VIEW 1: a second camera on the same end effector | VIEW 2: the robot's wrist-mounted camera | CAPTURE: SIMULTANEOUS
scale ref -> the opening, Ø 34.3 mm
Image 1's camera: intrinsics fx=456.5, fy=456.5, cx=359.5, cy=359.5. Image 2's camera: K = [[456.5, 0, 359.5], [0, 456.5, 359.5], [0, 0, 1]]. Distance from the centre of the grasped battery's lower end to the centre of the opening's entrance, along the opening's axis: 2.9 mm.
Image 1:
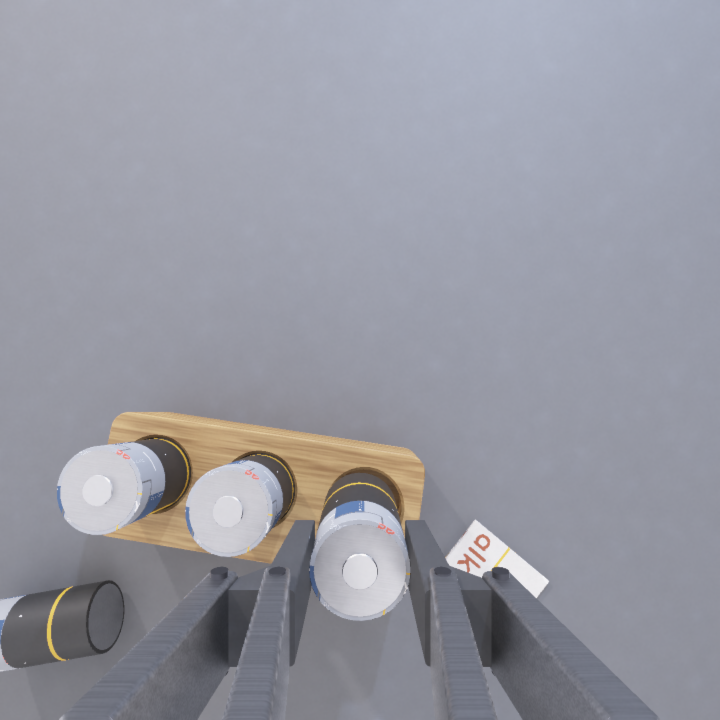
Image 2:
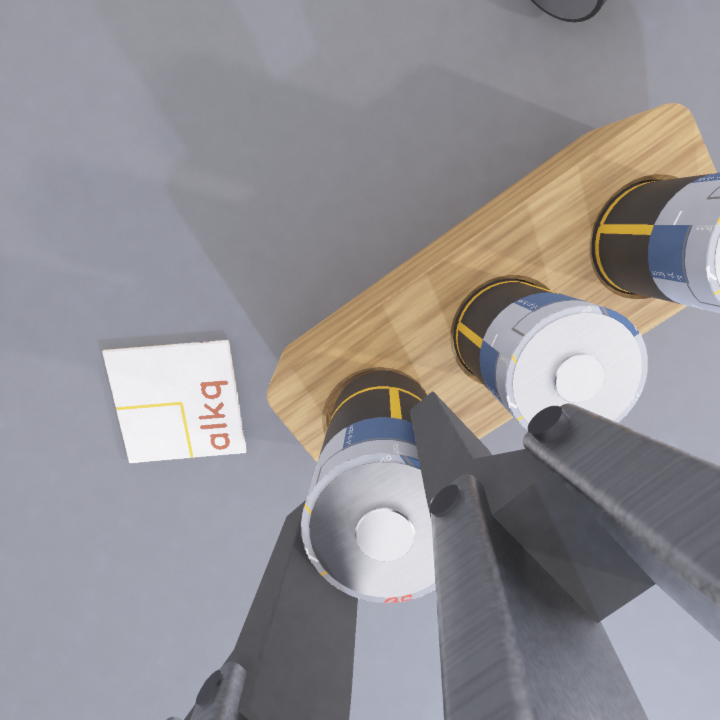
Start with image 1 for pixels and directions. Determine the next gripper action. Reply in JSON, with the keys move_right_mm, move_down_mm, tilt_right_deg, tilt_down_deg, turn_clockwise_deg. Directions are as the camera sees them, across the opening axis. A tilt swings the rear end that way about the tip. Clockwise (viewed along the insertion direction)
{"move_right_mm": 2.0, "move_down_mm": 0.0, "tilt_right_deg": -2, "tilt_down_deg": -6, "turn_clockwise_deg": 0}
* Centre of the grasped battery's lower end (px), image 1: [360, 508]
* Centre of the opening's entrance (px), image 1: [364, 507]
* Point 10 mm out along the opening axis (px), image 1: [364, 512]
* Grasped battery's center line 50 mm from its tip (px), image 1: [360, 555]
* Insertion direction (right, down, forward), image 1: [0.03, 0.11, 0.99]
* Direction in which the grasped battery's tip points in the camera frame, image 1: [0.00, 0.00, 1.00]
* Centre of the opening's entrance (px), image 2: [377, 420]
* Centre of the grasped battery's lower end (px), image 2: [383, 419]
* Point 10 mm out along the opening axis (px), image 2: [380, 433]
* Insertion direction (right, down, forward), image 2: [-0.05, -0.29, 0.96]
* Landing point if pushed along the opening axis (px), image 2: [382, 416]
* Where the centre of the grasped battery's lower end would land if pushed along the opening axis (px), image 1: [360, 507]

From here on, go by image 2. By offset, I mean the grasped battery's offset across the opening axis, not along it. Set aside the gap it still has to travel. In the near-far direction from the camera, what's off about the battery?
It's too near the camera.

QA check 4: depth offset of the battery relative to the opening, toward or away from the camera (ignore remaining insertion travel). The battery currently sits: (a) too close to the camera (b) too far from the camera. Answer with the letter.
a
